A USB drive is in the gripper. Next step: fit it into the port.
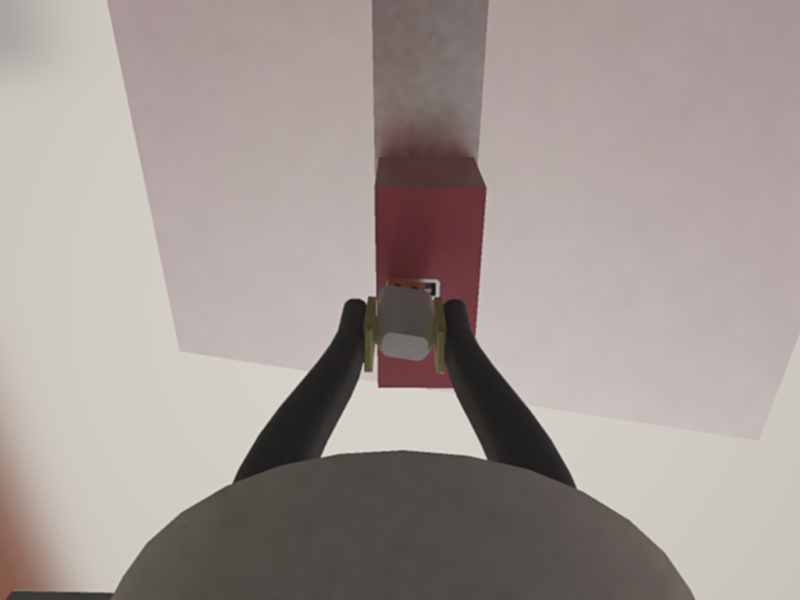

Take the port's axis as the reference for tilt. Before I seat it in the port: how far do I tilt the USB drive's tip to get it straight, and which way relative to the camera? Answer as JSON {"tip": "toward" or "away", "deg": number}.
{"tip": "toward", "deg": 4}

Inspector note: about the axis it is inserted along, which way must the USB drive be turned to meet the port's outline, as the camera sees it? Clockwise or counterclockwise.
counterclockwise

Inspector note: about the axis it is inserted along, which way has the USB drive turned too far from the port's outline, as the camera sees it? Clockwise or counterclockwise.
clockwise

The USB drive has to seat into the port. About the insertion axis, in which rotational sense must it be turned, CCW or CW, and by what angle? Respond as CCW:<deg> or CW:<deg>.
CCW:9

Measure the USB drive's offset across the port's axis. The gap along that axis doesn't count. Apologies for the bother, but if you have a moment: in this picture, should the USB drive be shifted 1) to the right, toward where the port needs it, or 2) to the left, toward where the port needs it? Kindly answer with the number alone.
1

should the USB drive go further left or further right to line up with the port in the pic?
further right

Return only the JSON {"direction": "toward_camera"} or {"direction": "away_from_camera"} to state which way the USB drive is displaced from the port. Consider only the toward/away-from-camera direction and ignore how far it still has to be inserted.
{"direction": "toward_camera"}

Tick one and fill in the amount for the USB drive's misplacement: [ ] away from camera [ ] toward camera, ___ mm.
Toward camera, 2.4 mm

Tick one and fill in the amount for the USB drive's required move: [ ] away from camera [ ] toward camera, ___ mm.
Away from camera, 2.4 mm

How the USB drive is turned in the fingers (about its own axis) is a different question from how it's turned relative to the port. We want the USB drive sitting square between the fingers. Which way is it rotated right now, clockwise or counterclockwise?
Right now it's rotated clockwise, by 9°.
